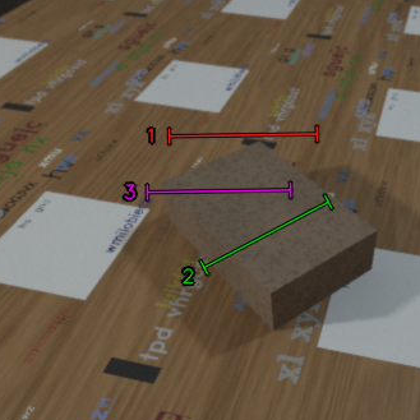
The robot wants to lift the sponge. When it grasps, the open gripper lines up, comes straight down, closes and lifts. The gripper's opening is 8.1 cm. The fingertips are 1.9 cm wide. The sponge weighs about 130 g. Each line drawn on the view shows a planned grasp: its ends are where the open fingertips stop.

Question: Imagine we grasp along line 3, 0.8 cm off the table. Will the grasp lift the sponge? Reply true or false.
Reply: false
